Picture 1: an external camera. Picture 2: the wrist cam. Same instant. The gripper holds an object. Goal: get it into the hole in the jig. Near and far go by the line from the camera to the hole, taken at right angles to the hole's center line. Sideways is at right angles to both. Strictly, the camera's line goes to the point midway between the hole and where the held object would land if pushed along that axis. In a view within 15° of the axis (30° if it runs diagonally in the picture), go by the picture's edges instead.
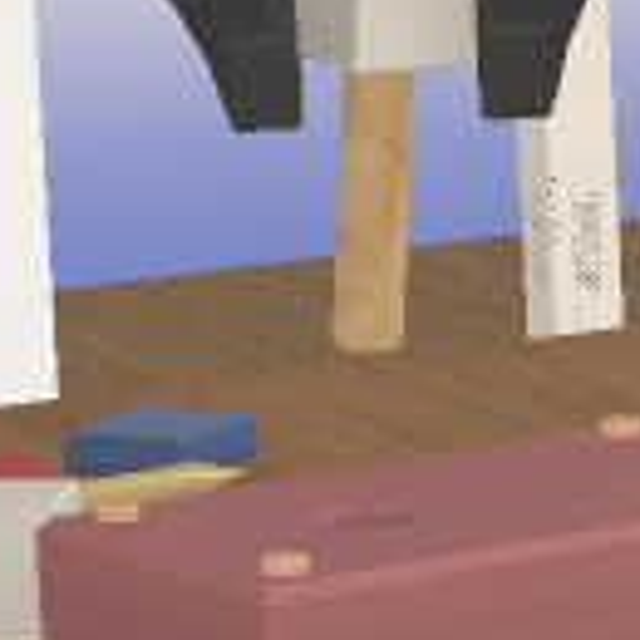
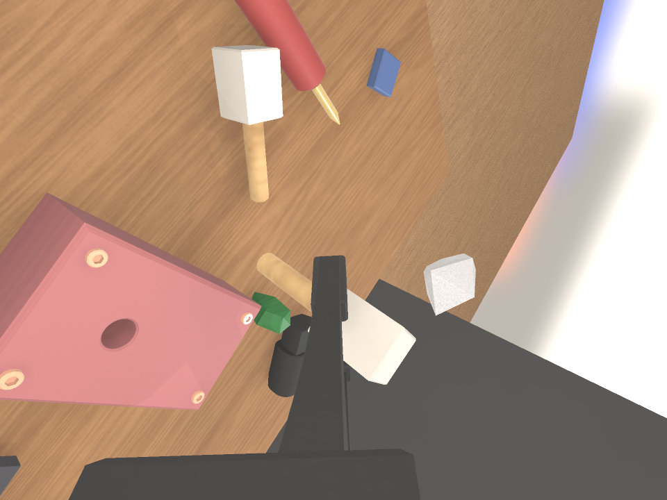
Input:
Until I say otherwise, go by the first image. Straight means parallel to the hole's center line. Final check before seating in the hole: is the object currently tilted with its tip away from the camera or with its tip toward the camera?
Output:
It is tilted with its tip 3° away from the camera.
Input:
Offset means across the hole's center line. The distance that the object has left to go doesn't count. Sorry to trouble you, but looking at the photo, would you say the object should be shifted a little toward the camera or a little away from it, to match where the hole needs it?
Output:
toward
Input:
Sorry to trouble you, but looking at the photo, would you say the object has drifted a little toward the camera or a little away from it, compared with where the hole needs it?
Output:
away
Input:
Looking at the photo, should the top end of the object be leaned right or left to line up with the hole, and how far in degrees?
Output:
Left, 5°
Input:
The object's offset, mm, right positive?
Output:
1.1 mm
